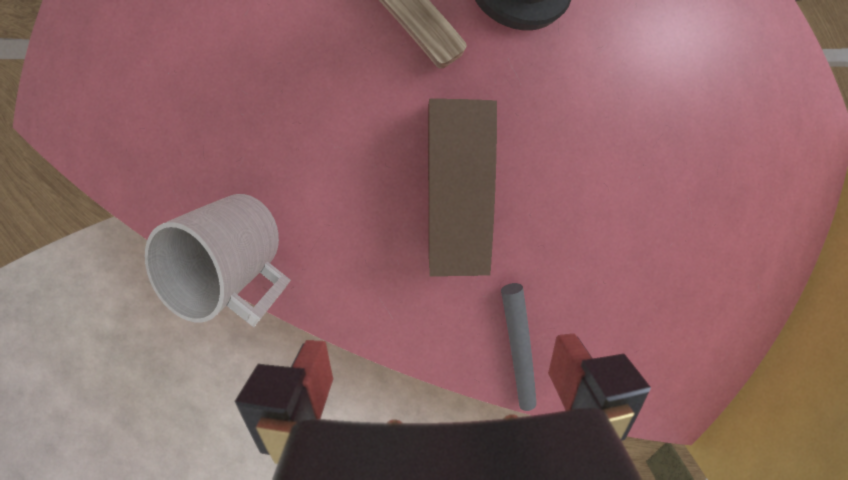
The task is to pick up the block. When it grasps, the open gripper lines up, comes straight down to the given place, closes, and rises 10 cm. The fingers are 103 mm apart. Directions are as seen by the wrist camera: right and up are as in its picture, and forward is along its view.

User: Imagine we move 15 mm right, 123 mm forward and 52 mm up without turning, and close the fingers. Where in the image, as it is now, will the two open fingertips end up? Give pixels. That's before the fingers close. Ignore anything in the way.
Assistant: (389, 244) and (516, 242)

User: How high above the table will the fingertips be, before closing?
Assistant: 33 mm

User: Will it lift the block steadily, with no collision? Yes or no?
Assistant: Yes

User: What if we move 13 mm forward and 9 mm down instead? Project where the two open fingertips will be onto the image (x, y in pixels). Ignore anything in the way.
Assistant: (338, 368) and (541, 362)
